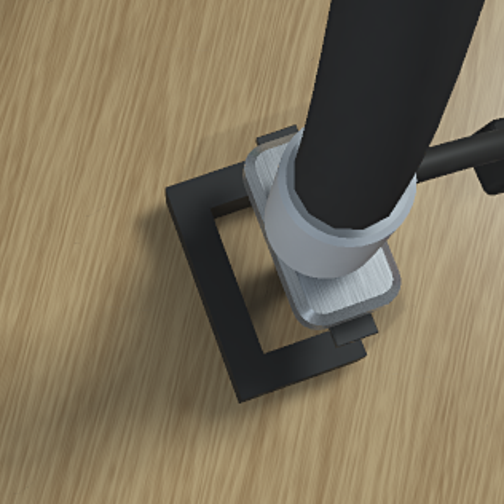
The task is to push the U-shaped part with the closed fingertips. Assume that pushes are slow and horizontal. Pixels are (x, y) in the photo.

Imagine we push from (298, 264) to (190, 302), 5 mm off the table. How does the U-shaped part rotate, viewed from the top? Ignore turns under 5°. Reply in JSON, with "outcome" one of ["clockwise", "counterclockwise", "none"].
{"outcome": "none"}
